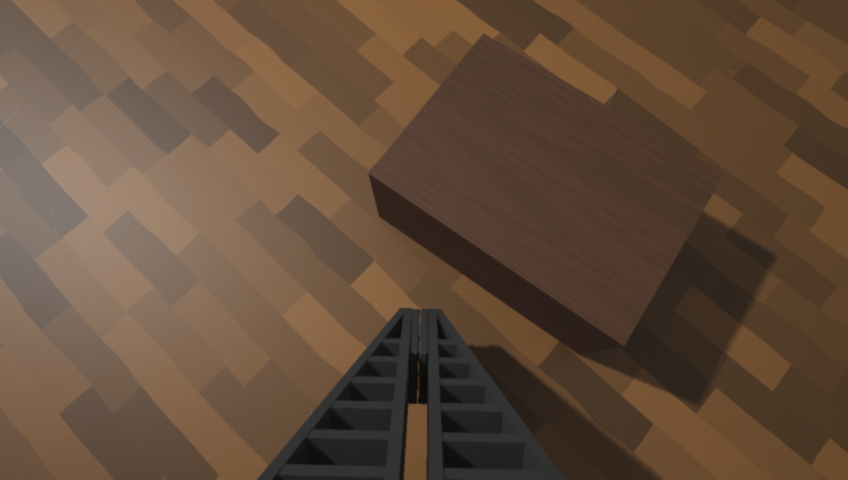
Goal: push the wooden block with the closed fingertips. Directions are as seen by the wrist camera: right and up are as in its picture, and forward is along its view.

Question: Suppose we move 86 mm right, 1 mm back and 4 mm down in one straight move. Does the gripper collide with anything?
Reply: Yes.
